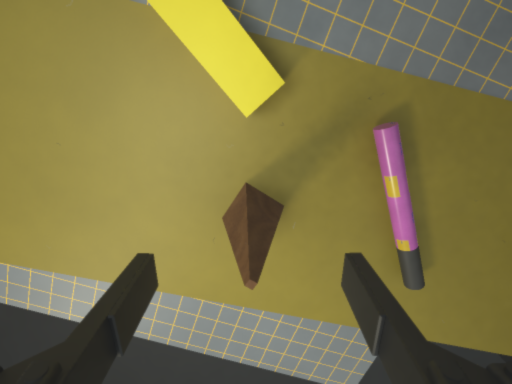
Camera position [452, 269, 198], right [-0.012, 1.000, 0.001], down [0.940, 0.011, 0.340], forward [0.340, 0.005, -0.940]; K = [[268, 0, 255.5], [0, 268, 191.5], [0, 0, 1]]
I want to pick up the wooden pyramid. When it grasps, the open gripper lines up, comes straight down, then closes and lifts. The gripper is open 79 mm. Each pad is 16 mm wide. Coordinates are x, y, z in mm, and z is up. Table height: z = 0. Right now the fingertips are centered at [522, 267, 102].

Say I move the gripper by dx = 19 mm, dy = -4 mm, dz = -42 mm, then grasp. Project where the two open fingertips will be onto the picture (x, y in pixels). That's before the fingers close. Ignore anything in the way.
[177, 252] and [310, 252]

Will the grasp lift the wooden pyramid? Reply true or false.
true
